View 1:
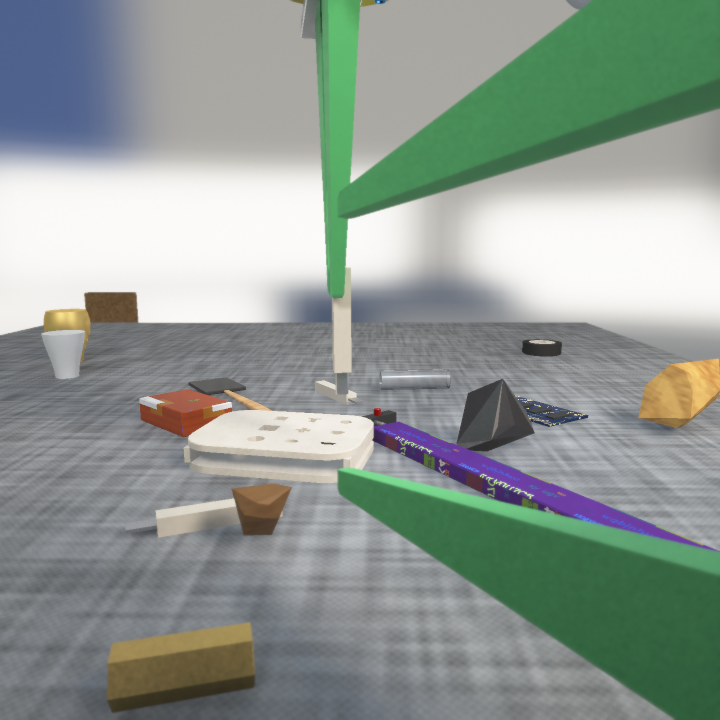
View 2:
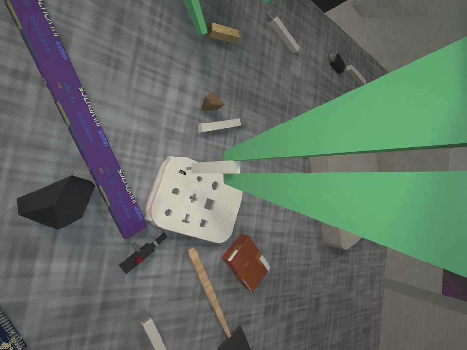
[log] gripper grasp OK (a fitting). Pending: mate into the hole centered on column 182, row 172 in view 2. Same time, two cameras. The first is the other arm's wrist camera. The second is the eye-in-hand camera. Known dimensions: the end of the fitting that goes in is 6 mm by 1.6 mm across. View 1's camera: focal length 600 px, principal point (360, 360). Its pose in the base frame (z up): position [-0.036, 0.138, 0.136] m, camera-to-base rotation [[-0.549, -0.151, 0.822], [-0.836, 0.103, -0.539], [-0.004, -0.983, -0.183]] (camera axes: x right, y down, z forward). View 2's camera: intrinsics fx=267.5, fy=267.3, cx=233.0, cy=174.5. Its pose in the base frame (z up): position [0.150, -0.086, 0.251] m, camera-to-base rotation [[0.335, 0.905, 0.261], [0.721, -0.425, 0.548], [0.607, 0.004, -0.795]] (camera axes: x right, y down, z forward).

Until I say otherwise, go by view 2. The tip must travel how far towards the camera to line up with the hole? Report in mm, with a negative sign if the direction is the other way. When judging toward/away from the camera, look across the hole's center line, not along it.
-6.4
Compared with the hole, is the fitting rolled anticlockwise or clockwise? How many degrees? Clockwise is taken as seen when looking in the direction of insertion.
Hard to tell from this view: somewhere between 7 degrees anticlockwise and 40 degrees anticlockwise. A closer look or another angle would help.
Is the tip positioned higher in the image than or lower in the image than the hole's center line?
Higher
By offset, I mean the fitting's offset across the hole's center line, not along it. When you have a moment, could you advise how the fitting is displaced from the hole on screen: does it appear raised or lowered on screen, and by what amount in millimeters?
Raised, 2.7 mm
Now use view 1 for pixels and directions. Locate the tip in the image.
(342, 394)
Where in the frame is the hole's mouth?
(327, 443)
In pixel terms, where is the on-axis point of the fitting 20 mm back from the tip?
(341, 349)
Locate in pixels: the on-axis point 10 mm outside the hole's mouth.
(327, 422)
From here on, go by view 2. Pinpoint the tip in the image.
(189, 168)
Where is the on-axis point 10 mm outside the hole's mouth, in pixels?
(188, 172)
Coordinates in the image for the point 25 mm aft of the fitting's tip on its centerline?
(206, 167)
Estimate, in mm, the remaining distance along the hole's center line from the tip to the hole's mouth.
23.5 mm
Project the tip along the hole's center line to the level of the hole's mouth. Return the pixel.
(175, 168)
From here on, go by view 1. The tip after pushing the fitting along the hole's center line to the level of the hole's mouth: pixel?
(342, 444)
